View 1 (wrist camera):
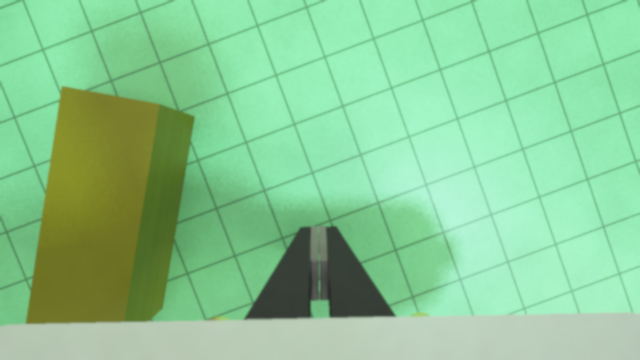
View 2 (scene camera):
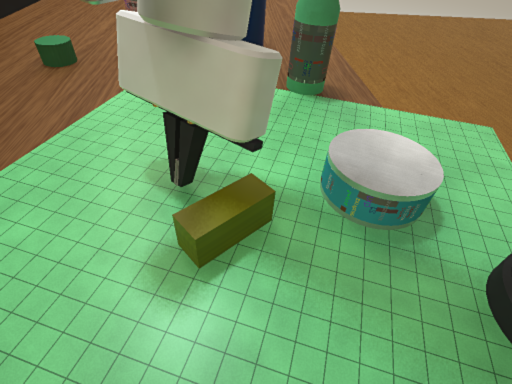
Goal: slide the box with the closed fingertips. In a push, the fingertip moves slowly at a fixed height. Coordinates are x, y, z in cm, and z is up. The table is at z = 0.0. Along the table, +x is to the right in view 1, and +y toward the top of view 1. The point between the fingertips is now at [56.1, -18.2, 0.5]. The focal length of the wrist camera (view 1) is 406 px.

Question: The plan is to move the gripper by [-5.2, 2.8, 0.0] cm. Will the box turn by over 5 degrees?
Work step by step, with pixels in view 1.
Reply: The push goes from [318, 243] to [152, 157].
In view 1, it goes mostly left.
The center of mass is at [119, 212]. Projected to the push's height, it's at [133, 208].
The push's line passes above the center of mass.
Pushing left, above the center of mass, turns it counterclockwise.
Answer: Yes.
